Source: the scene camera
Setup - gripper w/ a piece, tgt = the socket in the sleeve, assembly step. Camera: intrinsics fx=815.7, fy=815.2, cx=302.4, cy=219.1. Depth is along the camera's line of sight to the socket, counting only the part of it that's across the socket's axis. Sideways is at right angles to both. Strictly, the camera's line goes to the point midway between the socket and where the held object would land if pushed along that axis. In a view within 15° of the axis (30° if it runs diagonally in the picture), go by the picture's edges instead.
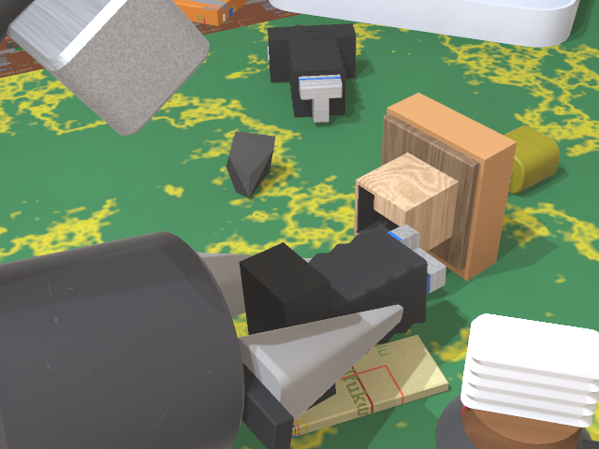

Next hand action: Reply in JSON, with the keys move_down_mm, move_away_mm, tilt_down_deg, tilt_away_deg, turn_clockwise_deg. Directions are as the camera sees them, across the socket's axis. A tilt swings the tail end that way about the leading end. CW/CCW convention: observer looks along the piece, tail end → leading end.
{"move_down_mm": -20.3, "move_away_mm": 15.2, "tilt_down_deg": 4, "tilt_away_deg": -3, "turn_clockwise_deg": 4}
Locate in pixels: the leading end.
[426, 260]
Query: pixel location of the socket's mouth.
[378, 223]
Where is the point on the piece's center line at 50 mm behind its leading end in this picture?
[309, 319]
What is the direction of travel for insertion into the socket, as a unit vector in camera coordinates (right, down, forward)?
[0.76, -0.41, 0.50]
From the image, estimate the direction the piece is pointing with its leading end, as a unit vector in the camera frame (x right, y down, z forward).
[0.82, -0.36, 0.44]
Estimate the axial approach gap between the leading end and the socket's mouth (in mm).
1.4 mm
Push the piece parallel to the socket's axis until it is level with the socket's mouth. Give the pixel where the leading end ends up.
[429, 259]
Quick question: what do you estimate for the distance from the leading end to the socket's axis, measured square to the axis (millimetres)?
25.4 mm
